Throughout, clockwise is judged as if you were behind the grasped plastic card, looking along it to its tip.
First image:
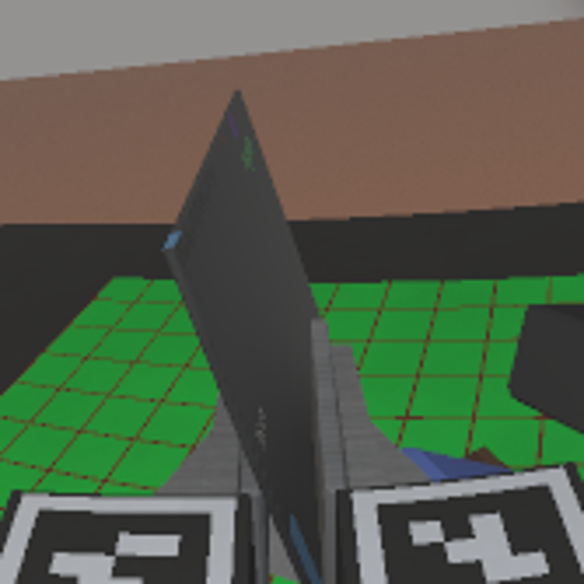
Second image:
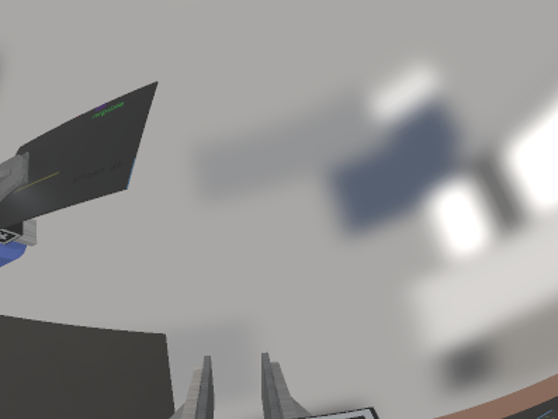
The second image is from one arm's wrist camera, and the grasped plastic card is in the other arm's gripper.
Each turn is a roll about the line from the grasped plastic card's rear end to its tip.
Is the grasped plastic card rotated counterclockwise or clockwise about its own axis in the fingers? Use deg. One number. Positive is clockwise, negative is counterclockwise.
-16
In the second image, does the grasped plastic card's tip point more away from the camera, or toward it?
Toward
